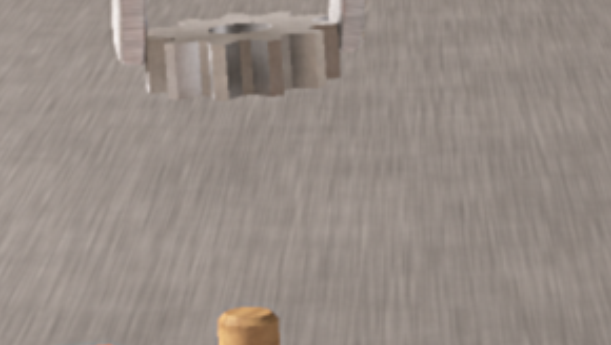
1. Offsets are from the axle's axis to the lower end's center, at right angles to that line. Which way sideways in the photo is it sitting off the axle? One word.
right

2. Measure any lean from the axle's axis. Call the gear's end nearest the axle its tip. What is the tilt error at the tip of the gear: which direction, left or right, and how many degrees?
Right, 2°

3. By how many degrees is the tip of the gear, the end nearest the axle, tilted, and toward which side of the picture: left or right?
2° to the right
